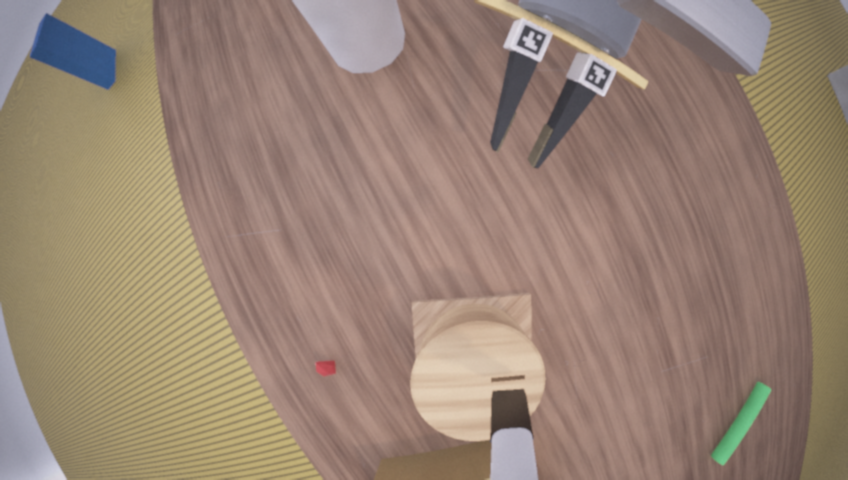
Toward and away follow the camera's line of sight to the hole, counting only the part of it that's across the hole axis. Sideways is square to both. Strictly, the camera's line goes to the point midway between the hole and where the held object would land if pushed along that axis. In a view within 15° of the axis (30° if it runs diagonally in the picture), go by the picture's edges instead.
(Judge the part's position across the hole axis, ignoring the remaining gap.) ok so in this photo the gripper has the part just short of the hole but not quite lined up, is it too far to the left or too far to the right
too far to the left
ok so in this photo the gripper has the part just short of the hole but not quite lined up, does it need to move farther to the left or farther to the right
farther to the right
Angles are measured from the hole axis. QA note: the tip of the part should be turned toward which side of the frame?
Left
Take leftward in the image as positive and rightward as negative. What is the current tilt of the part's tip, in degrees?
-7°
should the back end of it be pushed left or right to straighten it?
right
